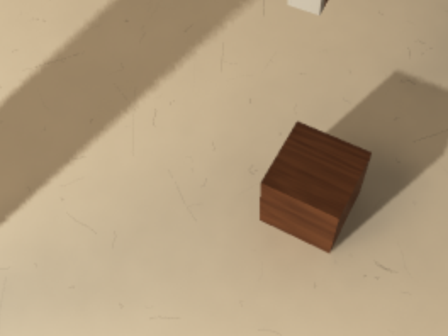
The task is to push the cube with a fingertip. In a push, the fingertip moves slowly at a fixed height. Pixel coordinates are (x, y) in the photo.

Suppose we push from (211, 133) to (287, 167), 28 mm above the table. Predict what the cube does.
It slides along with almost no turn.
